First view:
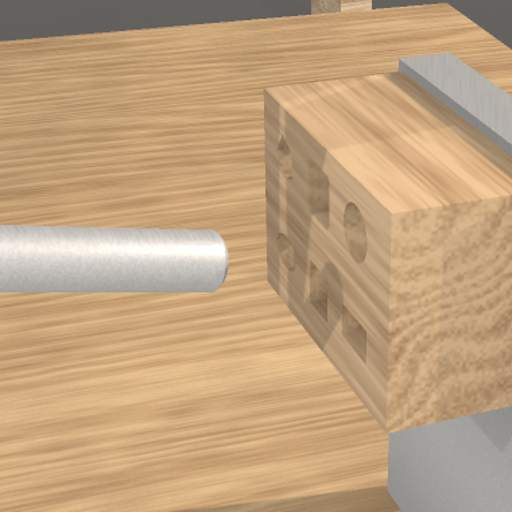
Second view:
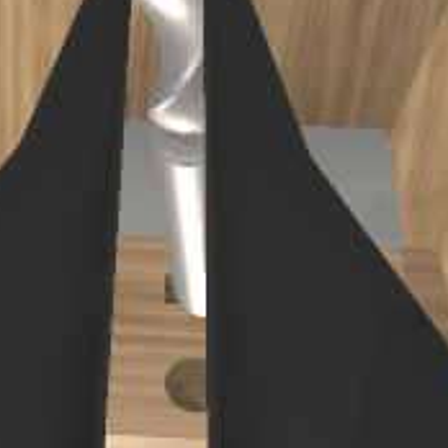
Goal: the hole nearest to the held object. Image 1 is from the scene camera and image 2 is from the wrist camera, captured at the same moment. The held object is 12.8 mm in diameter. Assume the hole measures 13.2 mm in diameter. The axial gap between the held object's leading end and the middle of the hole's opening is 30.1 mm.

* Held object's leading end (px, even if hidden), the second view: (206, 288)

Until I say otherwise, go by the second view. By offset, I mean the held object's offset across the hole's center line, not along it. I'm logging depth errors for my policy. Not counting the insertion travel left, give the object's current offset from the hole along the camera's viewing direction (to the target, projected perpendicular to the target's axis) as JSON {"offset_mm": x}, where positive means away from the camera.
{"offset_mm": 2}

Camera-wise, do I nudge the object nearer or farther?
nearer
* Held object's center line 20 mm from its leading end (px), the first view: (125, 260)
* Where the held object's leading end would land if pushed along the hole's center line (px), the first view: (353, 238)
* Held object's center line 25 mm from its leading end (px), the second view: (199, 228)

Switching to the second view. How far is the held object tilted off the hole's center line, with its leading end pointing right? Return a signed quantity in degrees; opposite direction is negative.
4
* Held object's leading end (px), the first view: (217, 261)
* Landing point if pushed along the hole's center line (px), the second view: (200, 377)

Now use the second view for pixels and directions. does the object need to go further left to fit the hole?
yes

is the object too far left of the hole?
no
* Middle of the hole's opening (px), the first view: (355, 232)

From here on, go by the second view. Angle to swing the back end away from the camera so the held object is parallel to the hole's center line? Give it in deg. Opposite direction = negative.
13

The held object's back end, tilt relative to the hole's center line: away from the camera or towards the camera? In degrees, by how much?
13 degrees towards
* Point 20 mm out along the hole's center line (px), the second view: (199, 326)
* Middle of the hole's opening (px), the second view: (195, 384)

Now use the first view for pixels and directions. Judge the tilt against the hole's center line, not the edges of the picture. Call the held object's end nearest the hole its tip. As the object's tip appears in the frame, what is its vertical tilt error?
Tip tilted down

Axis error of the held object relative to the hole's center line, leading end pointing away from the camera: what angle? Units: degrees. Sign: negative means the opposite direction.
11

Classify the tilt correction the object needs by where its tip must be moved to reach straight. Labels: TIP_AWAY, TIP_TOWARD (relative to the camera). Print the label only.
TIP_TOWARD

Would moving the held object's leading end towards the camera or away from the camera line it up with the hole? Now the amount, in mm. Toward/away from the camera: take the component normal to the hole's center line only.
2 mm towards

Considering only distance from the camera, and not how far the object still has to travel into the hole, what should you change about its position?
Move it closer to the camera
